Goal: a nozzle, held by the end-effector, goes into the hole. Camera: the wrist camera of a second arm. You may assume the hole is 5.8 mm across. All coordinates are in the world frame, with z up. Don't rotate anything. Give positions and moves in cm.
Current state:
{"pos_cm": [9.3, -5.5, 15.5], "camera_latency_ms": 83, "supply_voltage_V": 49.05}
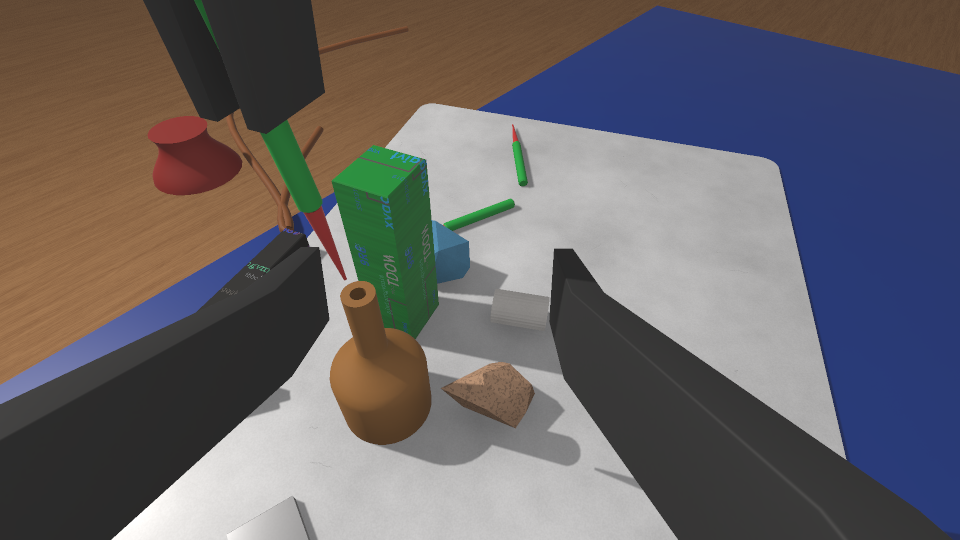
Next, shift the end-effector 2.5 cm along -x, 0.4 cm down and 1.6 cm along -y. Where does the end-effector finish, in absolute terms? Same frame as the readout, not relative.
[6.8, -7.1, 15.1]
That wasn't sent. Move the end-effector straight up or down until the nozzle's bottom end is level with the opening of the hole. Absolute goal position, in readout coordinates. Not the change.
[9.3, -5.5, 14.3]
